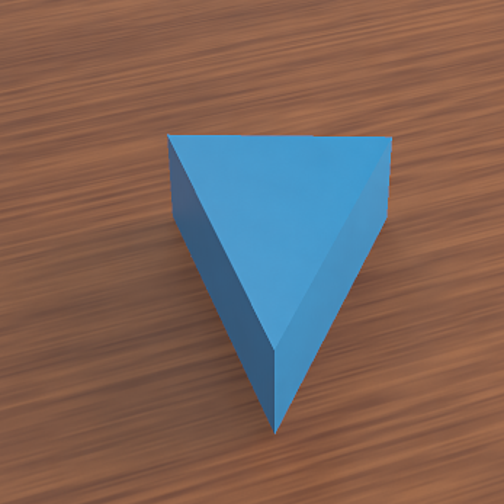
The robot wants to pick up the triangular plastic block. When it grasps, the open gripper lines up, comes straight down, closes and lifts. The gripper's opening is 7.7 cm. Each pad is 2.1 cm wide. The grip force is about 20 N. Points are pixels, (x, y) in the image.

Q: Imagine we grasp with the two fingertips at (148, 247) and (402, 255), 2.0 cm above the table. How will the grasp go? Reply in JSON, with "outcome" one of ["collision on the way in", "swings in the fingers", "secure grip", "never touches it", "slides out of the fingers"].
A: {"outcome": "secure grip"}
